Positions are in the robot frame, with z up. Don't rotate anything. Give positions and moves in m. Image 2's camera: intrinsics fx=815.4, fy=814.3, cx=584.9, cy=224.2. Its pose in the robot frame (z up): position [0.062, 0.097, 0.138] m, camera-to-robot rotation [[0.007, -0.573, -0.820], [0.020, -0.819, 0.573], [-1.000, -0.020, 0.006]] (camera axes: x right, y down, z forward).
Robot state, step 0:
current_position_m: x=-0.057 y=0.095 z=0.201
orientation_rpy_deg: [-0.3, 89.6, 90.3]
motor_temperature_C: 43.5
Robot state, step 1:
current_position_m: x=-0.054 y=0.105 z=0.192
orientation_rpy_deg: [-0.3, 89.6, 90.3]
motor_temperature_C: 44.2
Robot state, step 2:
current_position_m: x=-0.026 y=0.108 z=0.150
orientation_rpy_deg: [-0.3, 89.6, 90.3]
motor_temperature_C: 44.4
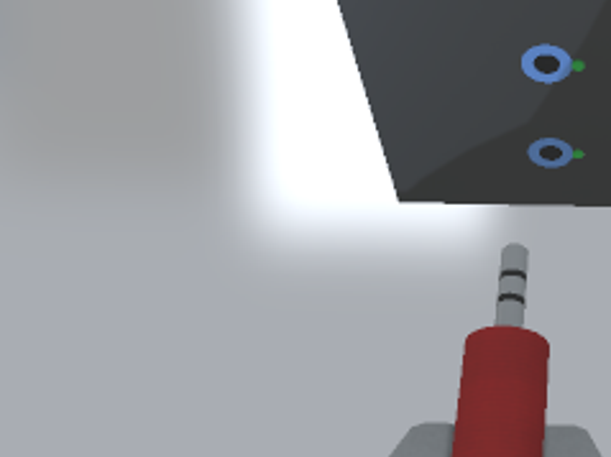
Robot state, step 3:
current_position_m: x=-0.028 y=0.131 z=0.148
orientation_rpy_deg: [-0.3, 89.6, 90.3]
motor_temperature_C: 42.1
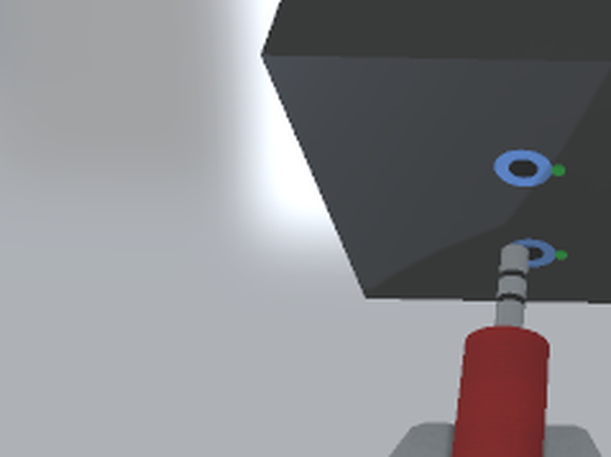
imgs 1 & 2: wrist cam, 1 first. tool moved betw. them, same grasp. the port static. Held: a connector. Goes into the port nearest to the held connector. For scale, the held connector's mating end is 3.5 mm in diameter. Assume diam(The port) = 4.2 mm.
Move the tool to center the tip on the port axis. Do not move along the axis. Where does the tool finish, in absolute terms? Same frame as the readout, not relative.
x=-0.028 y=0.131 z=0.148
